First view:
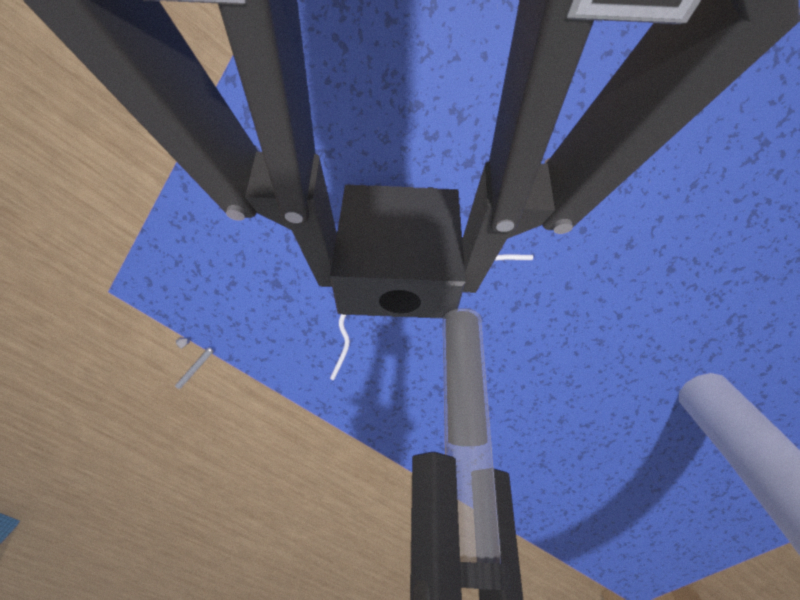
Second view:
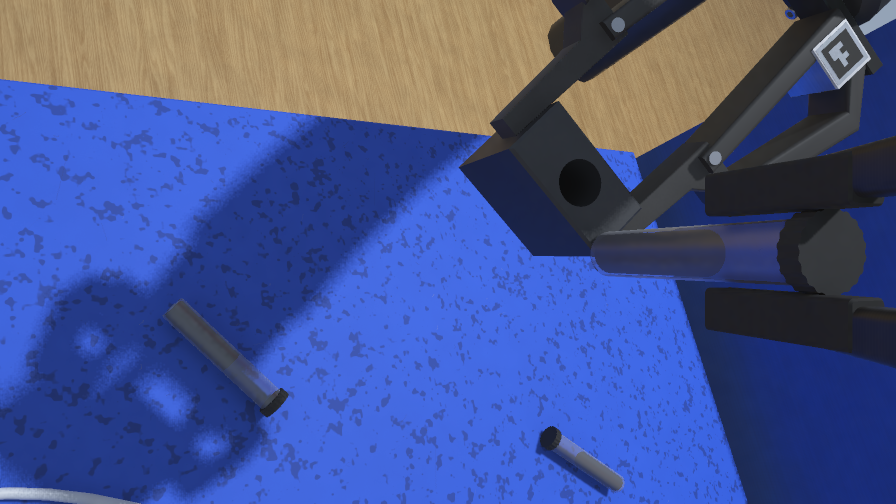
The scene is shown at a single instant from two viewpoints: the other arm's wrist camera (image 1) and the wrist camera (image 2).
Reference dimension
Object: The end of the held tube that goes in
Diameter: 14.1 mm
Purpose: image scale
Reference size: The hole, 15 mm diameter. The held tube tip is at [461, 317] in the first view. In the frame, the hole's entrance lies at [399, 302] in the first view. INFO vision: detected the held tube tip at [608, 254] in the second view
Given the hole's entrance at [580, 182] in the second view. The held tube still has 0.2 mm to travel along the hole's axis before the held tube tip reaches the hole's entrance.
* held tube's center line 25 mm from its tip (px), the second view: [657, 253]
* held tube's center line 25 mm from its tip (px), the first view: [464, 380]
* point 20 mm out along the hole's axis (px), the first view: [397, 353]
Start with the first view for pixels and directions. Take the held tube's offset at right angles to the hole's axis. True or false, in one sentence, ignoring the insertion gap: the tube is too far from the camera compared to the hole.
True, it is too far from the camera.
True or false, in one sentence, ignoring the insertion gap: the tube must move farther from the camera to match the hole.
False, it must not move farther from the camera.
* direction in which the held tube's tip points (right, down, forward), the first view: [0.04, -0.83, 0.55]
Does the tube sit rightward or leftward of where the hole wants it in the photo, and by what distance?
Rightward, 22.1 mm
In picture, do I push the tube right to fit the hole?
No
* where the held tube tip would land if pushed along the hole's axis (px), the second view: [607, 254]
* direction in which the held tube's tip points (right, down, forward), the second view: [-0.31, 0.01, 0.95]
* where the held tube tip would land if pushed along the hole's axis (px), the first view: [461, 316]
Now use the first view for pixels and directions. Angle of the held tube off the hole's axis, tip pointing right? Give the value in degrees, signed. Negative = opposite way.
0.7
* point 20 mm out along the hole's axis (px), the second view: [616, 175]
